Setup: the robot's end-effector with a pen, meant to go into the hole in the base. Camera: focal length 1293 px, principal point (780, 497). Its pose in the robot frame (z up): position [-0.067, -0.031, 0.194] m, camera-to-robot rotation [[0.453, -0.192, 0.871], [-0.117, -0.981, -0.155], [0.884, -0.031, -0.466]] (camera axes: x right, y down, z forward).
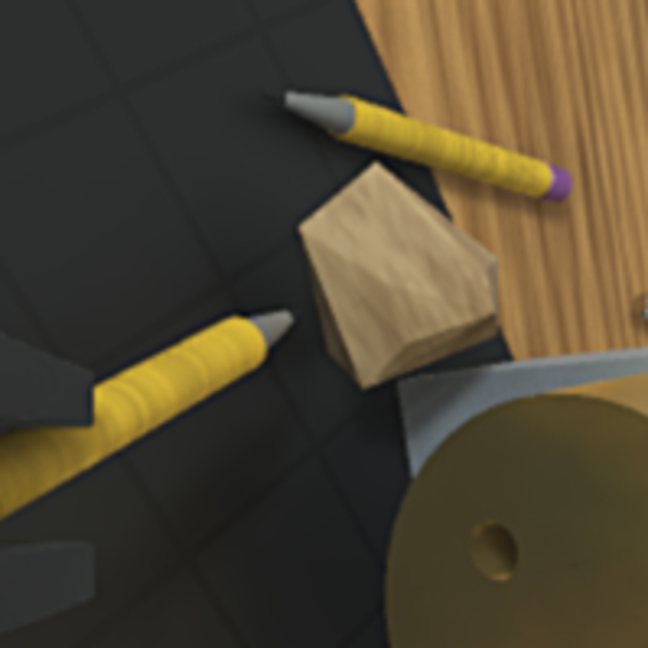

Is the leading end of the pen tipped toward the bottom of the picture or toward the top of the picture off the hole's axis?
Up
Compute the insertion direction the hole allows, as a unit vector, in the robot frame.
[1.00, 0.00, 0.00]
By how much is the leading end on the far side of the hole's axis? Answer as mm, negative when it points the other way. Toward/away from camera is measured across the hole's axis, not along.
24.2
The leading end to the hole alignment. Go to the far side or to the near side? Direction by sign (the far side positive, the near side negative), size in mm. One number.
-24.2
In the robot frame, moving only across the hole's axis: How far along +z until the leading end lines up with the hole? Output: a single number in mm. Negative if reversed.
28.4
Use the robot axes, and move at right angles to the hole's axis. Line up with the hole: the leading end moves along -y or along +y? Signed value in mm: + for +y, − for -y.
-43.3
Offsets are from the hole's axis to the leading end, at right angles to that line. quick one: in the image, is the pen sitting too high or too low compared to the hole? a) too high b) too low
a
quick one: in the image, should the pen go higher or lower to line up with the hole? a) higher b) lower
b
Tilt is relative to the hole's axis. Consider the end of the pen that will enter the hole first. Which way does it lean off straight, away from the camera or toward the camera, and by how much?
Away from the camera, 16°
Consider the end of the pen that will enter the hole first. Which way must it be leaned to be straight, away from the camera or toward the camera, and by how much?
Toward the camera, 16°
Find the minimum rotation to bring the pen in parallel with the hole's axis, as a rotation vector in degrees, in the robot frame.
[0, -17, -14]
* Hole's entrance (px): (493, 550)
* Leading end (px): (299, 311)
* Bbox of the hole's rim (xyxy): [470, 521, 517, 579]
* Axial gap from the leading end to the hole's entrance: 6.4 mm
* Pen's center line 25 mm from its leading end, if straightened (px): (171, 322)
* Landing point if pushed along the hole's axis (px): (327, 308)
